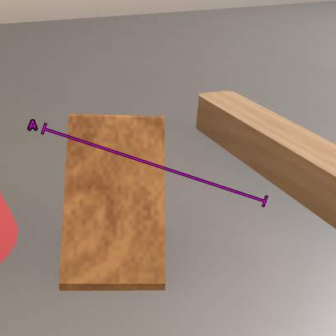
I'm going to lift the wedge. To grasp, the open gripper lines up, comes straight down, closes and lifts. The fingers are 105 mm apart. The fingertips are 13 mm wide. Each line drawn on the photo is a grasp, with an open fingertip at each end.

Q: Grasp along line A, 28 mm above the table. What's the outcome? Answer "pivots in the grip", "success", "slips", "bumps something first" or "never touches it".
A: slips
